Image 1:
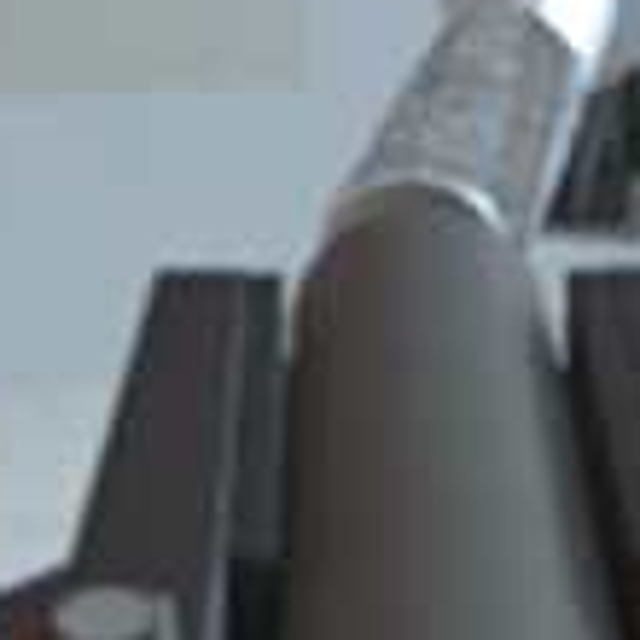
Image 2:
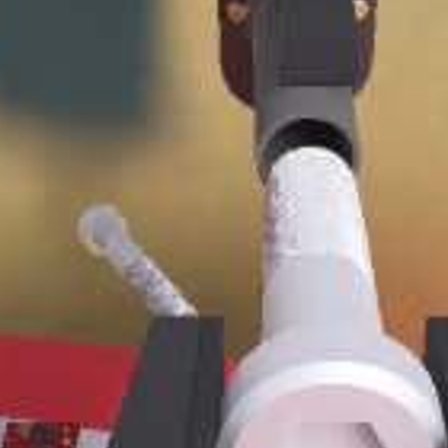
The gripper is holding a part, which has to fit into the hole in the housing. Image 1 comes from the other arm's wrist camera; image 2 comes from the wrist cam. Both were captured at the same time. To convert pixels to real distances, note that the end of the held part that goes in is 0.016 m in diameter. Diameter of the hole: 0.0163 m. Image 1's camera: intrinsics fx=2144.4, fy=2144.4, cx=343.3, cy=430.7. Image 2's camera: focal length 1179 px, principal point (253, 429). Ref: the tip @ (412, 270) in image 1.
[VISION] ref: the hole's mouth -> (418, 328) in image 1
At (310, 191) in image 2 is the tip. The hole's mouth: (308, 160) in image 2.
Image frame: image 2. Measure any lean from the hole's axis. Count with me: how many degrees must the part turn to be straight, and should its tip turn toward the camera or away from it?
13 degrees, toward the camera.
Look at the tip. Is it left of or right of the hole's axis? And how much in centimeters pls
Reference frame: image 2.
0.00 cm
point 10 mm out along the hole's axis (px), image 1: (413, 272)
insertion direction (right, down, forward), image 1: [0.01, 0.47, -0.88]
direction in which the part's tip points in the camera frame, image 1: [-0.21, 0.44, -0.87]
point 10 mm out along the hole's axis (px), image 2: (310, 189)
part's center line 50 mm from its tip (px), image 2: (319, 309)
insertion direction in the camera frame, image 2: [-0.01, -0.67, 0.74]
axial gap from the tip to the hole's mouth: 1.03 cm
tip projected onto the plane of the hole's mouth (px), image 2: (308, 160)
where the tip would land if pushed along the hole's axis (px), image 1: (417, 328)
